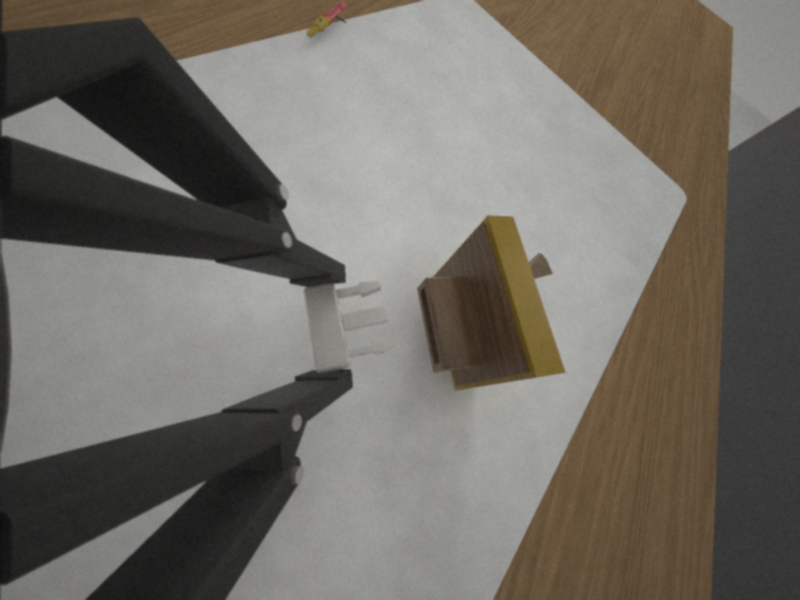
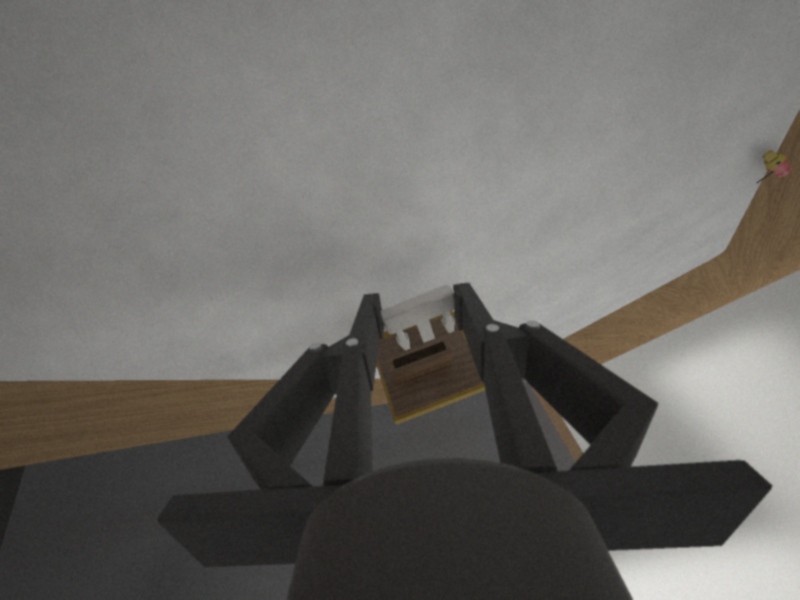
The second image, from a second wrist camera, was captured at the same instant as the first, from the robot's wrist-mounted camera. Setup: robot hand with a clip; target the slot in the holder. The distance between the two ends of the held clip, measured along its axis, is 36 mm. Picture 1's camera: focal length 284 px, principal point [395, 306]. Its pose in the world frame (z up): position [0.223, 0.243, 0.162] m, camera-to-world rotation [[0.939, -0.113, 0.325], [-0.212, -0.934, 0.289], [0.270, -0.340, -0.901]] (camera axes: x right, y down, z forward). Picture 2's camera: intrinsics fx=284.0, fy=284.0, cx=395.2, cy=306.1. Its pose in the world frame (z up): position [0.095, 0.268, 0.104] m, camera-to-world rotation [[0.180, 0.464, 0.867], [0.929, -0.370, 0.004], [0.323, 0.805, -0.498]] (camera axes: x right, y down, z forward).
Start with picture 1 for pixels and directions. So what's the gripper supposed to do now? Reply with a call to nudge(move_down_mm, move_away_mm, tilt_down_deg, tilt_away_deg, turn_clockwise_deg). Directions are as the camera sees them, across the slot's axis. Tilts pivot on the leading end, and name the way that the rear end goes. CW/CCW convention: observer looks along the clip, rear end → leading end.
nudge(6.8, -3.6, -8, -11, -2)
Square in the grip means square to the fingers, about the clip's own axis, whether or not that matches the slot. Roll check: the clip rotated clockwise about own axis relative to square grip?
No
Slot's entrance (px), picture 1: [429, 324]
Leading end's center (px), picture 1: [387, 313]
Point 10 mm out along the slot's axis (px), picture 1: [410, 326]
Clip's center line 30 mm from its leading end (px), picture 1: [324, 327]
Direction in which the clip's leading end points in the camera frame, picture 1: [0.97, -0.21, 0.13]
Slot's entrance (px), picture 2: [419, 354]
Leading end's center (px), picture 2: [428, 337]
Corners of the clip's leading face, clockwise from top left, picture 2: [402, 344], [450, 324], [454, 331], [404, 350]
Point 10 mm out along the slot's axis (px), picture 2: [418, 349]
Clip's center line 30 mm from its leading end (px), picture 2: [417, 308]
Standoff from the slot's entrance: 0.0201 m
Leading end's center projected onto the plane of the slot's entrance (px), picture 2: [428, 348]
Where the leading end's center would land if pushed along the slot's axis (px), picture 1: [425, 311]
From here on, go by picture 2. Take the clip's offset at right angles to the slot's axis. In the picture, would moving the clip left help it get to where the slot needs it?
Yes
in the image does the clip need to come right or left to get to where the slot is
left
